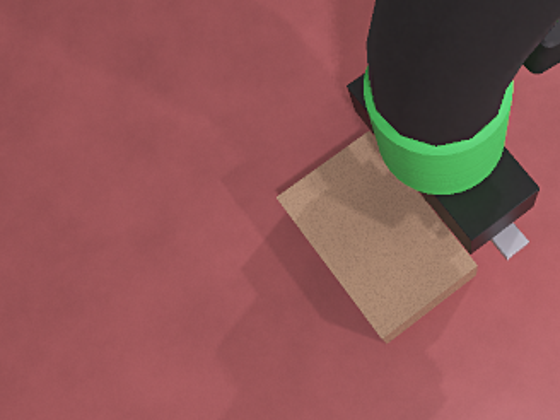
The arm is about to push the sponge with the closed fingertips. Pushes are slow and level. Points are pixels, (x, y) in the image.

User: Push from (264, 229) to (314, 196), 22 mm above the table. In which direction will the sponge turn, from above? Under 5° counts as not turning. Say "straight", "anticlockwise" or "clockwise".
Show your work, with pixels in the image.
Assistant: In the image, it goes mostly right.
The center of mass is at (378, 236).
The push's line passes above the center of mass.
Pushing right, above the center of mass, turns it clockwise.
Answer: clockwise
